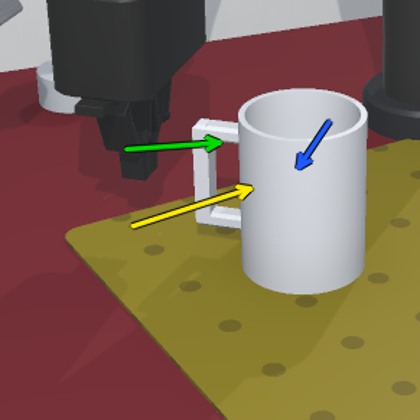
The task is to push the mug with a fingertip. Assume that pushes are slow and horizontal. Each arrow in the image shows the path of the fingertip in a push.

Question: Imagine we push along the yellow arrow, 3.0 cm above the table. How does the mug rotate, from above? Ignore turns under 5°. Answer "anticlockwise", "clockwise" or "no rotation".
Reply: clockwise
